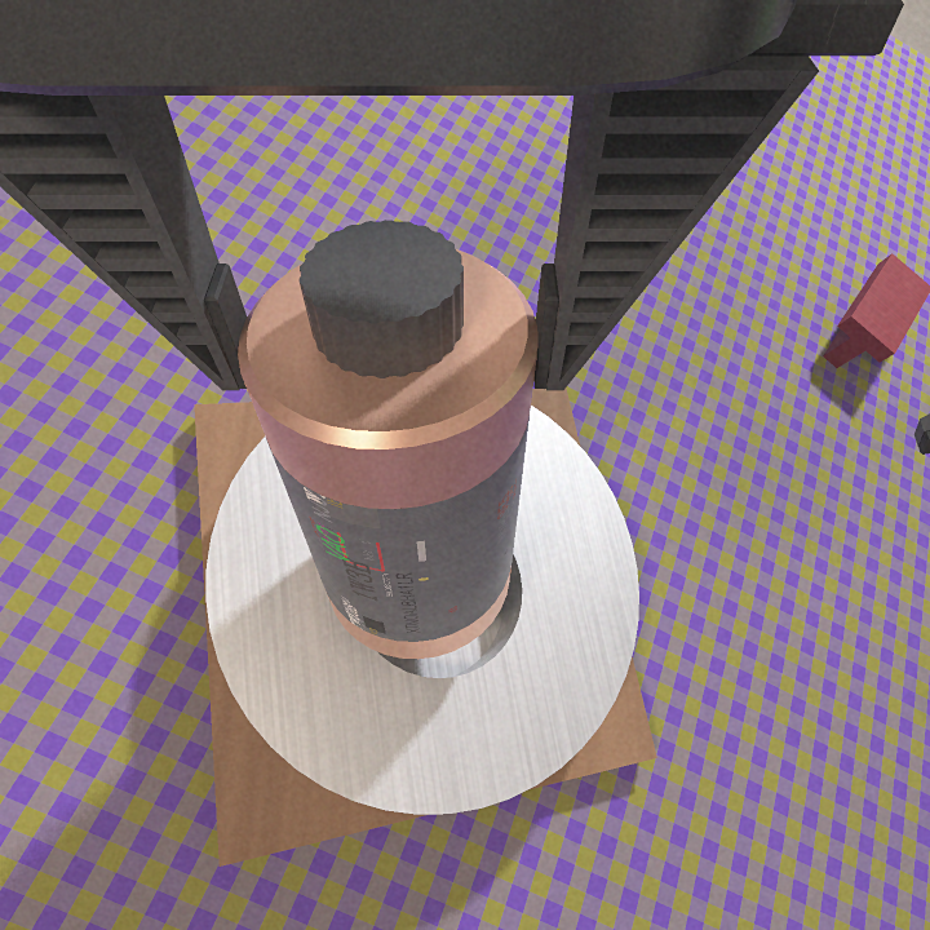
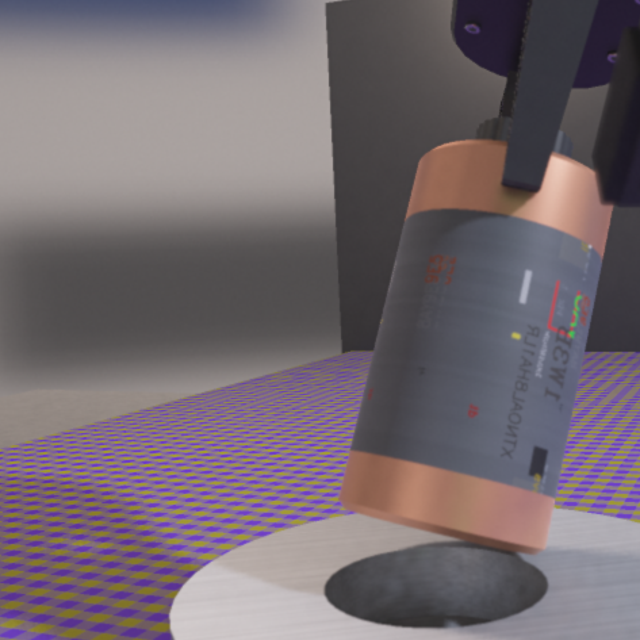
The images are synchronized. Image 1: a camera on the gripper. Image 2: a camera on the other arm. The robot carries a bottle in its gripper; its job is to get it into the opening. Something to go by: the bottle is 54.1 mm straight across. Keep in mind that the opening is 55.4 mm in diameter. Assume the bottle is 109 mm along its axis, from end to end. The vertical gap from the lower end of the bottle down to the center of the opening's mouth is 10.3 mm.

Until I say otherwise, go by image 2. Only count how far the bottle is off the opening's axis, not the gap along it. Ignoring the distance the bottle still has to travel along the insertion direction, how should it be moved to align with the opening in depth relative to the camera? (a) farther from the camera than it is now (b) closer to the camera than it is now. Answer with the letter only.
b
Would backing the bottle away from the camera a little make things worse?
Yes
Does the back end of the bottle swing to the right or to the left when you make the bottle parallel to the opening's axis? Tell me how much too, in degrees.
Left, 15°
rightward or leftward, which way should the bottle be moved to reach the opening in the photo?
leftward
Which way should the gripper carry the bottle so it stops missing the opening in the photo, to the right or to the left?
It should carry it to the left.
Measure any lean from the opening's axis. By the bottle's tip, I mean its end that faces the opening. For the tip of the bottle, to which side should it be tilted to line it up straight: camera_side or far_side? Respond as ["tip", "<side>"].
["tip", "far_side"]
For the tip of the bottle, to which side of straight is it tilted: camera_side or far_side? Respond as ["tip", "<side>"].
["tip", "camera_side"]
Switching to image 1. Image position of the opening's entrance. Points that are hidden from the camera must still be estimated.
(439, 586)
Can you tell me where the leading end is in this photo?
(419, 572)
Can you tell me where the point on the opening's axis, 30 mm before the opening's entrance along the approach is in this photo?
(464, 567)
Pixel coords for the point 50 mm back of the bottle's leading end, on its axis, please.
(407, 476)
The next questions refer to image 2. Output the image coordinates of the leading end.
(438, 531)
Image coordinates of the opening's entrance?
(435, 582)
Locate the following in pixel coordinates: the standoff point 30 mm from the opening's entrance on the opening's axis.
(430, 463)
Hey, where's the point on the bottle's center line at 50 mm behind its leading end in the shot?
(479, 343)
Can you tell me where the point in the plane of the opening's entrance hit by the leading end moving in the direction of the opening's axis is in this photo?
(440, 570)
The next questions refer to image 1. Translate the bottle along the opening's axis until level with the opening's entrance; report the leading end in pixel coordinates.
(412, 579)
